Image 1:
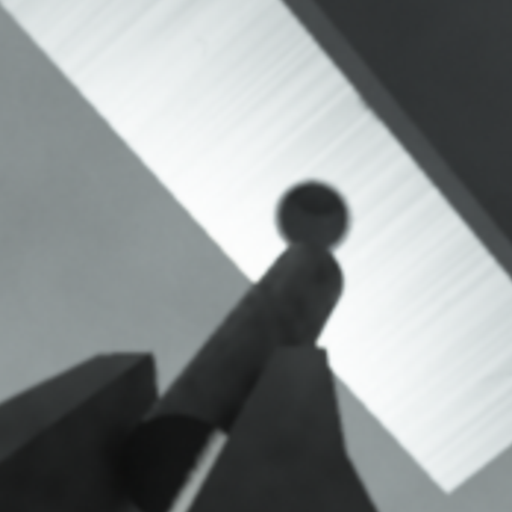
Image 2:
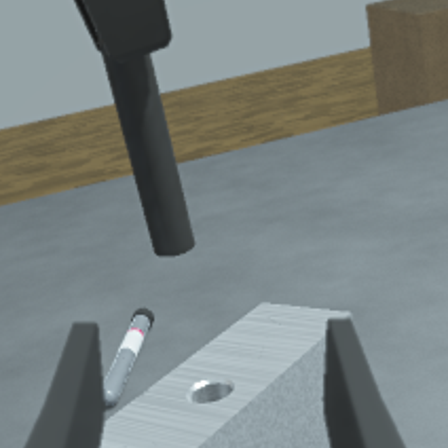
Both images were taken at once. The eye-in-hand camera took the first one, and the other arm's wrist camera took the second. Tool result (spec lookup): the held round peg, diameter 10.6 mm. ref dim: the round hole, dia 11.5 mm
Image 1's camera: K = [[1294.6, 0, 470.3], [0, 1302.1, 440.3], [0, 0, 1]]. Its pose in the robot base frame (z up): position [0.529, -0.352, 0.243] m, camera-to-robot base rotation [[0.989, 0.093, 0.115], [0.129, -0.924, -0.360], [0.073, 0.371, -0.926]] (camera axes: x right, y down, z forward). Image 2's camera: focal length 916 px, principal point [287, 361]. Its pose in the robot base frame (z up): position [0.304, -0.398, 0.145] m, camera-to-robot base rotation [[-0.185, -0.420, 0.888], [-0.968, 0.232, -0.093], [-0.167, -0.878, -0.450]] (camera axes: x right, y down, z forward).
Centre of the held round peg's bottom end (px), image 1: [306, 280]
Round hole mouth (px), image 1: [313, 218]
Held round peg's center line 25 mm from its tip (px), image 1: [273, 330]
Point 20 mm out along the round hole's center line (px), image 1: [307, 246]
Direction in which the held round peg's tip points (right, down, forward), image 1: [0.04, -0.35, 0.94]
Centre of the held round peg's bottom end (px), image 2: [174, 247]
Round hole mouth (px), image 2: [210, 390]
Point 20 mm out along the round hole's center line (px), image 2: [194, 323]
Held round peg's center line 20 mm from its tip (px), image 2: [155, 172]
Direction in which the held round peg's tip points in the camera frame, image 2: [0.16, 0.82, 0.55]
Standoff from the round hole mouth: 41.2 mm
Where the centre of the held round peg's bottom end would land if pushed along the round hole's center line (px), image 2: [208, 389]
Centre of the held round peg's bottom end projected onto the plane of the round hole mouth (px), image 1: [318, 216]

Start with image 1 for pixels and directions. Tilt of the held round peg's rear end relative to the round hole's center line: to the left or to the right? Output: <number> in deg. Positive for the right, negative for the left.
-6

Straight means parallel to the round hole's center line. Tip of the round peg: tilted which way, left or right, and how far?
6° to the right

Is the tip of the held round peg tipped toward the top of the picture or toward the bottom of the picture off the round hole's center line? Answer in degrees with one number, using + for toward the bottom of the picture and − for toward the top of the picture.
1

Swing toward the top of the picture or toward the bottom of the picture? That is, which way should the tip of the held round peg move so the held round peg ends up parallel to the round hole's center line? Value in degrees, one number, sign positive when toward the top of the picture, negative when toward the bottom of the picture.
1
